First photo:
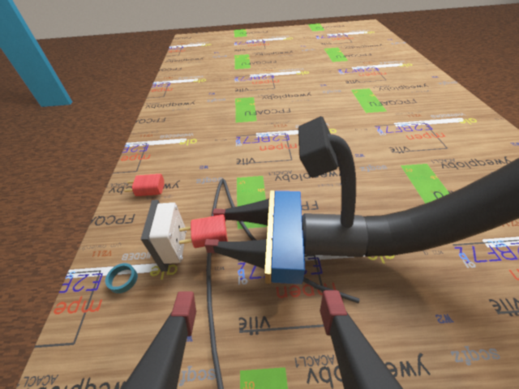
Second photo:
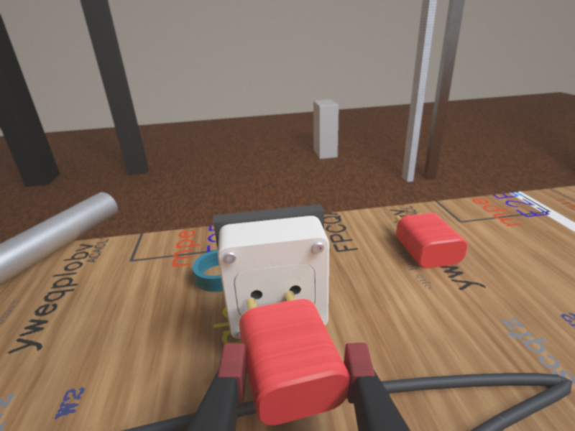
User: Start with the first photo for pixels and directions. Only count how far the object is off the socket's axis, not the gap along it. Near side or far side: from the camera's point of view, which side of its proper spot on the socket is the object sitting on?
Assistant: Near side

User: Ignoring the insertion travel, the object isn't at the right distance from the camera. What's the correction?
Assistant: Move it farther from the camera.

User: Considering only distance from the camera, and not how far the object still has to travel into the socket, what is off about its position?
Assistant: It is too close to the camera

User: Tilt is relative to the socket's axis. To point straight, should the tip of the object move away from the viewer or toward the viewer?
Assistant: away

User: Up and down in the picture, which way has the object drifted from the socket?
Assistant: Down

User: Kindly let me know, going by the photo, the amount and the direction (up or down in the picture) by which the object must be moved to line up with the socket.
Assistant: Up, 3.3 mm

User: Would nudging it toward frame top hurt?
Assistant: No

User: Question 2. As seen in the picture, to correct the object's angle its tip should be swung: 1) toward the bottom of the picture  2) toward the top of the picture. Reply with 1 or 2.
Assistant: 2

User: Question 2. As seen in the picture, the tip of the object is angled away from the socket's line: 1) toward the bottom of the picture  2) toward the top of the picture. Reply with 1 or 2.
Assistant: 1

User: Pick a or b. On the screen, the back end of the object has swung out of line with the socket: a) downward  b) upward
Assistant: b
